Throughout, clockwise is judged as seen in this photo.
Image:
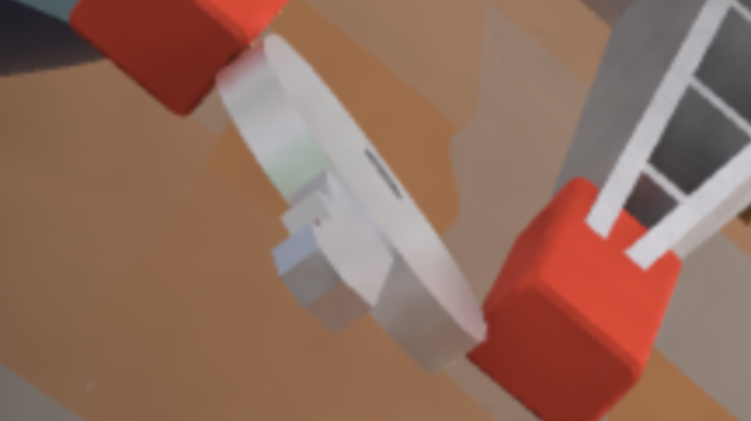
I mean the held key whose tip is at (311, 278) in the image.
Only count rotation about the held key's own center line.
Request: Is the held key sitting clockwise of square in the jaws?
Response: yes
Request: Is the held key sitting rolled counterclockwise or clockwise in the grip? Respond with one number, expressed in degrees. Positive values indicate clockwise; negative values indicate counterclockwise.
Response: 14
